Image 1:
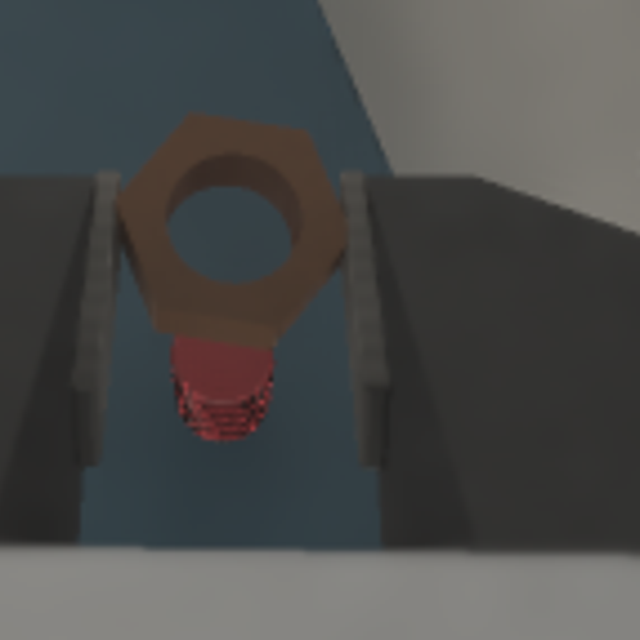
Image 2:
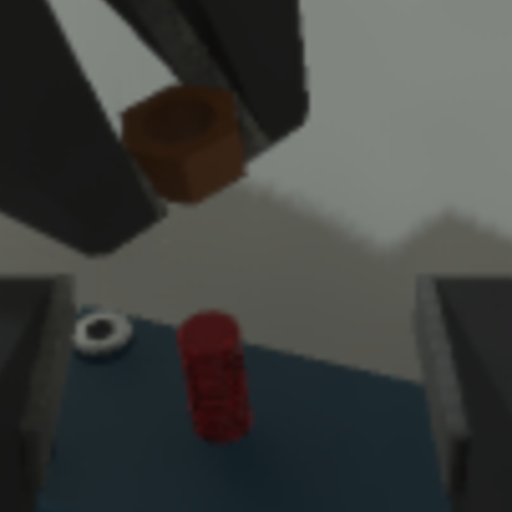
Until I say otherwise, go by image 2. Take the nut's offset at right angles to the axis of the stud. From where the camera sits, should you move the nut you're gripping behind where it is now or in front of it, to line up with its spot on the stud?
Behind

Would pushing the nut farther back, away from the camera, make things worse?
No
